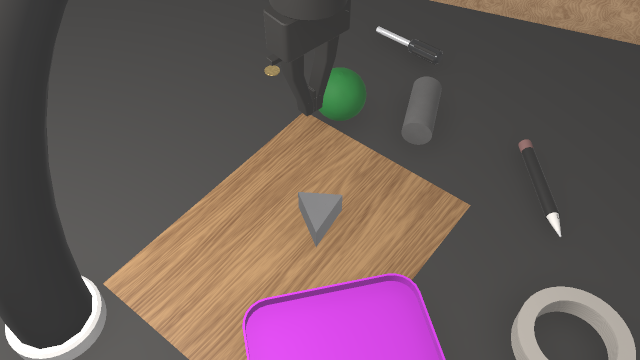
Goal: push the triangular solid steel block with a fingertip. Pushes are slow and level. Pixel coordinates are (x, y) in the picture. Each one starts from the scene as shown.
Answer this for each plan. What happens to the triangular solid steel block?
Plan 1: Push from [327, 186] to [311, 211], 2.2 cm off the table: It slides, and turns counterclockwise by about 35° (seen from above).
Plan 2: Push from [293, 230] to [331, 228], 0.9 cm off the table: It slides, and turns counterclockwise by about 50° (seen from above).
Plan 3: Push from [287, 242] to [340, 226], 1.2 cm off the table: It slides, and turns counterclockwise by about 70° (seen from above).
